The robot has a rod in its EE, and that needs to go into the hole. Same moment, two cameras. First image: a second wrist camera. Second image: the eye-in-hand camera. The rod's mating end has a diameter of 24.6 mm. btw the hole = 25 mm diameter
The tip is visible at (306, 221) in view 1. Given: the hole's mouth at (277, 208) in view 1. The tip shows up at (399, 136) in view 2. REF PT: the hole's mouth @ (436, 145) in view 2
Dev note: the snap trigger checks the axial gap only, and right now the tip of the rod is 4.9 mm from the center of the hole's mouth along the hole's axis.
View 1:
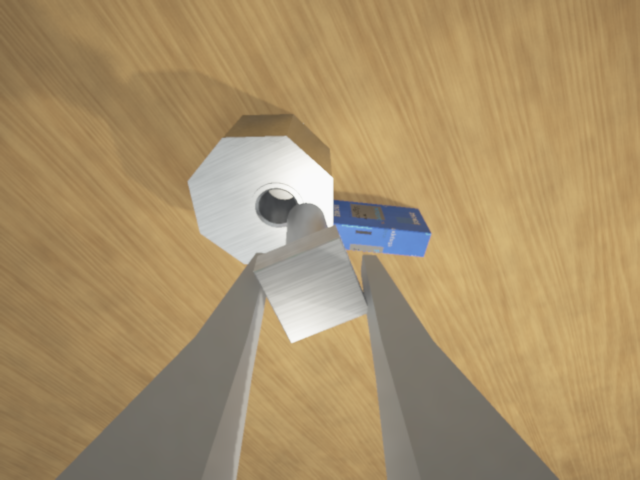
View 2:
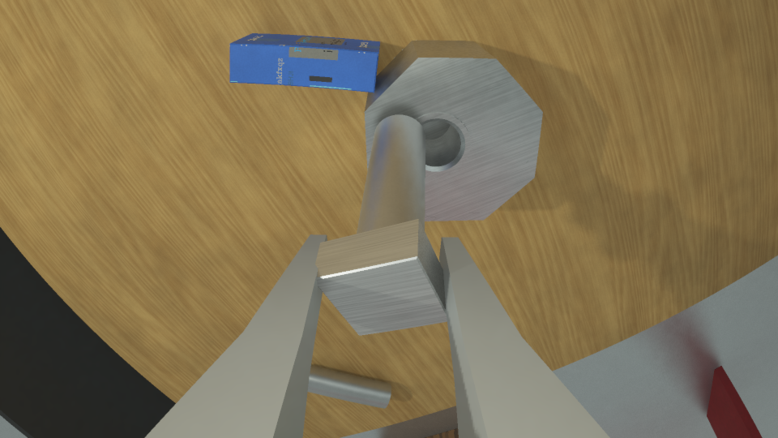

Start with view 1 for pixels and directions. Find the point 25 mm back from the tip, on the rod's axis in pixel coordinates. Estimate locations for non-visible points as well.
(307, 233)

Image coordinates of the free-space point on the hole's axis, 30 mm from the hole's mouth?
(271, 232)

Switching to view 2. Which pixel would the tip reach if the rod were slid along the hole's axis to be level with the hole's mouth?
(399, 133)

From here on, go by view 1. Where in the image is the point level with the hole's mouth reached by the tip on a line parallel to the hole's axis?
(306, 217)

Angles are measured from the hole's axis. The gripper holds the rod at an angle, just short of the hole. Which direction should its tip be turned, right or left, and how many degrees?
Right, 2 degrees

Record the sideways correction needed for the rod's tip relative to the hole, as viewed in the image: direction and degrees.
Right, 2°

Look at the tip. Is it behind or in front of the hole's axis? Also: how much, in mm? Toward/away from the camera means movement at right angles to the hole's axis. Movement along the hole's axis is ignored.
Behind, 3 mm

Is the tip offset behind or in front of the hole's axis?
Behind

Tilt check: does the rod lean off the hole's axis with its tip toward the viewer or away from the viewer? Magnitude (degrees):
Away, 12°

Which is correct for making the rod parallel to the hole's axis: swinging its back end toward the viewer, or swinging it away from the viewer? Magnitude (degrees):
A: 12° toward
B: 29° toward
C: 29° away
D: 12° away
D
